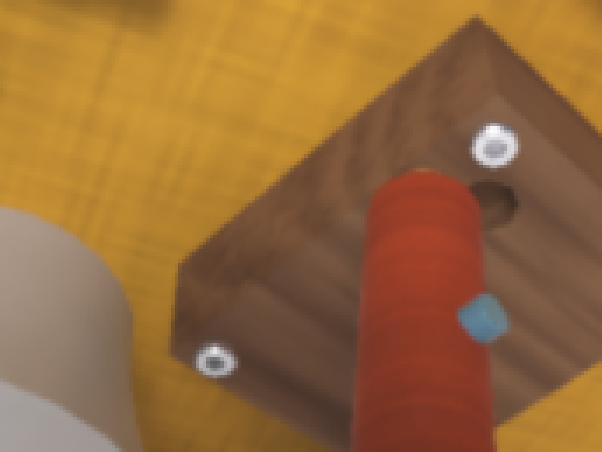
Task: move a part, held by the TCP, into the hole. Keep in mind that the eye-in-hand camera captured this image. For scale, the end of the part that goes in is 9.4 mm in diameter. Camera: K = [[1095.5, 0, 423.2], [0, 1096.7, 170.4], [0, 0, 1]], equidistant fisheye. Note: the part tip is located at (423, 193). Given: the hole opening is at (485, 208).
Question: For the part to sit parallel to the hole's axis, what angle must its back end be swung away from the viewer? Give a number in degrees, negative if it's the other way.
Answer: 4
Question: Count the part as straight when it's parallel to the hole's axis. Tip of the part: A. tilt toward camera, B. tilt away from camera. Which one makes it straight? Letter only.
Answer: A
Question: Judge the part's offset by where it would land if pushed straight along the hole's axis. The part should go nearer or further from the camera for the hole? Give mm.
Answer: Further, 5.3 mm.
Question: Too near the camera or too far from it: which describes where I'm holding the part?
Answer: Too near the camera.
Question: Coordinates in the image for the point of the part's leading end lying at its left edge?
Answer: (393, 197)
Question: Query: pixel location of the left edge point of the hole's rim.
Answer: (453, 214)
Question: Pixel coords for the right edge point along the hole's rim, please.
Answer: (517, 202)
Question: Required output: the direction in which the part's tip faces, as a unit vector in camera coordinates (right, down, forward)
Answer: [0.00, -0.57, 0.82]
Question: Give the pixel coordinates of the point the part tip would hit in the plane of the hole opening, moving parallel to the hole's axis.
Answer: (423, 191)
